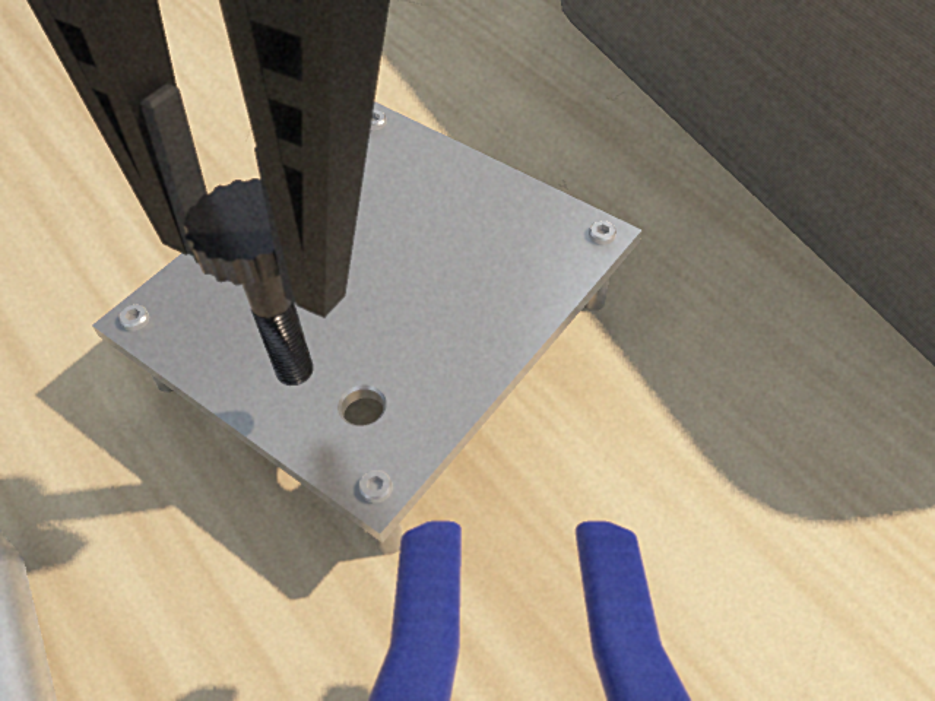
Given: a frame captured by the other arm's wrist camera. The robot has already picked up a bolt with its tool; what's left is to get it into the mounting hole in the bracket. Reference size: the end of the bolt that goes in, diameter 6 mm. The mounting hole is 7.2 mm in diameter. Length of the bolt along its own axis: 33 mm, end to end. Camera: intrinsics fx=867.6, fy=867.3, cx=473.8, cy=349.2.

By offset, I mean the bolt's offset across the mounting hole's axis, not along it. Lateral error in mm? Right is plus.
-8.6 mm
